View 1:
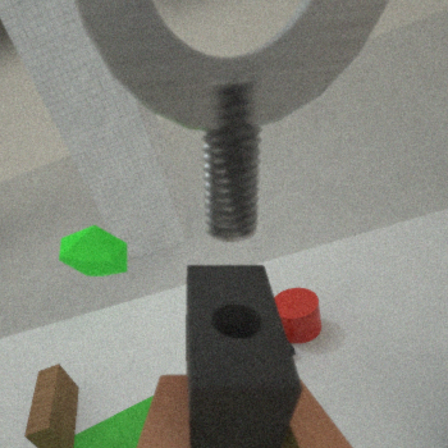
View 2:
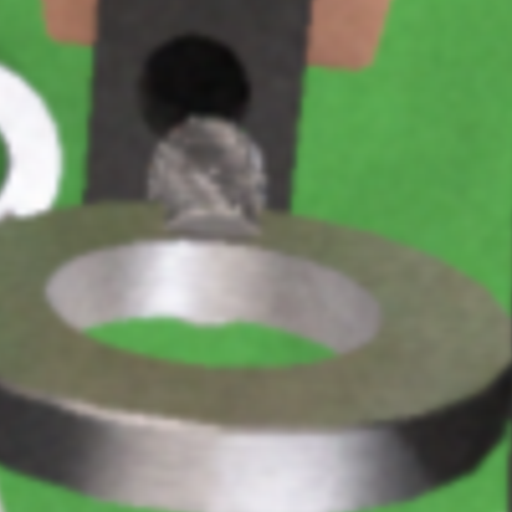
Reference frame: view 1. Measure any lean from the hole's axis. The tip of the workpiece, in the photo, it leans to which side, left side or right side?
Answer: right
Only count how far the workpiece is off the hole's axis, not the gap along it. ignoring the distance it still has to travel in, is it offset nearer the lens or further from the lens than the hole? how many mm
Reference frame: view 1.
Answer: further from the lens, 2.2 mm
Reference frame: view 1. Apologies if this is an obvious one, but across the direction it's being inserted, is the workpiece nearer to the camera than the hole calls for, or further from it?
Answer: further
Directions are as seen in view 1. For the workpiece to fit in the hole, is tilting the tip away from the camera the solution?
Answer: Yes
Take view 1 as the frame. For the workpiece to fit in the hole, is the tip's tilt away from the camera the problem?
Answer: No
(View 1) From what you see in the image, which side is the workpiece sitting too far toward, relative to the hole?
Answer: The left
